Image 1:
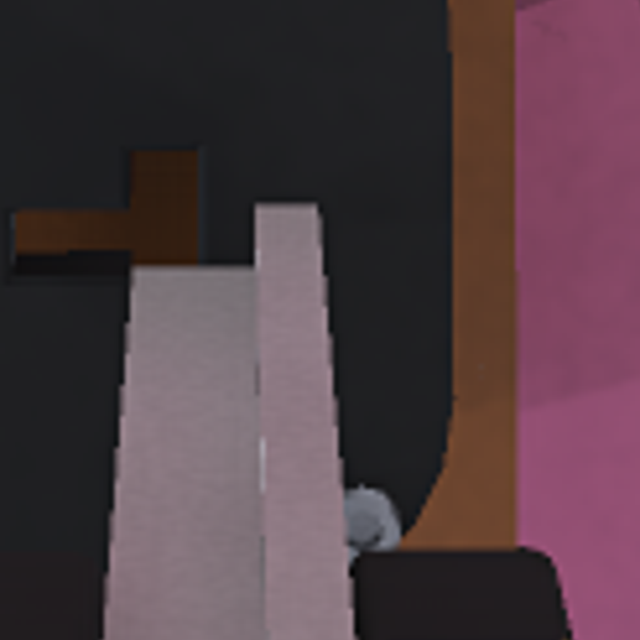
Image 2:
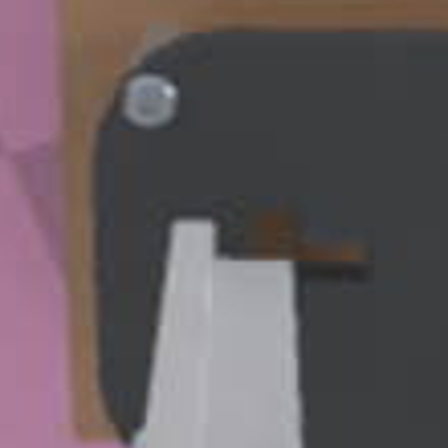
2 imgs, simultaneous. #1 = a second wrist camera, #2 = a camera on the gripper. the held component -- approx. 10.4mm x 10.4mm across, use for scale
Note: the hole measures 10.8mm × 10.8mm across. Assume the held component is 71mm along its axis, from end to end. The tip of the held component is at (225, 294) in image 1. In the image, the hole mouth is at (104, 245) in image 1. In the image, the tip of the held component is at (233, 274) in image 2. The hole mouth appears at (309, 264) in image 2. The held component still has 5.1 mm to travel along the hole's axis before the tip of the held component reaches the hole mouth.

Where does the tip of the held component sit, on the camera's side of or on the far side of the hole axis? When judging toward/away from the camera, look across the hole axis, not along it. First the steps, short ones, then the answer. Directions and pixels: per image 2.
Image 2: leading end at (233, 274), hole at (309, 264)
Image 1: leading end at (225, 294), hole at (104, 245)
Let g be the gap along the axis, d the offset away from image 2's camera, and s the offset to the right in image 2
s ≈ -7.0 mm
In image 2 it looks 0.5 mm out along the axis: 0.41 g + 0.91 d + 0.06 s = 0.5
In image 1 it looks 2.0 mm out along the axis: 0.31 g - 0.94 d + 0.12 s = 2.0
Solving: g = 5.2 mm, d = -1.3 mm
Answer: camera's side
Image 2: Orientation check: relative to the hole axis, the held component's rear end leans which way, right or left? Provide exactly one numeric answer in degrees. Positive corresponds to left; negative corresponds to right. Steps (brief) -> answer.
Leading end at (233, 274)
20 mm back along its center line: (228, 377)
If it were straight, that would be at (227, 379)
The difference has a component of 1.1 px right
At about 12.87 px/mm, that's 1.1 / 12.87 = 0.1 mm
Its rear end leans asin(0.1 / 20) = 0° that way
Answer: 0
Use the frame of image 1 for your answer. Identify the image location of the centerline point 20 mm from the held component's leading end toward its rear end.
(225, 433)
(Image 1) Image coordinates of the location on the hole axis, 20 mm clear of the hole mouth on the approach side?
(91, 371)
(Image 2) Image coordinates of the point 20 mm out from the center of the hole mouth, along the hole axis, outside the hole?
(315, 362)
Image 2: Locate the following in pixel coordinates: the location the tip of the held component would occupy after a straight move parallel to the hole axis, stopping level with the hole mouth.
(234, 252)
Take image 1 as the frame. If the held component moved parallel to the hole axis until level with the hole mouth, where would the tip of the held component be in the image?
(225, 264)
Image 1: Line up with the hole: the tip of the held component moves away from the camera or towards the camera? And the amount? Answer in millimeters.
0.8 mm towards
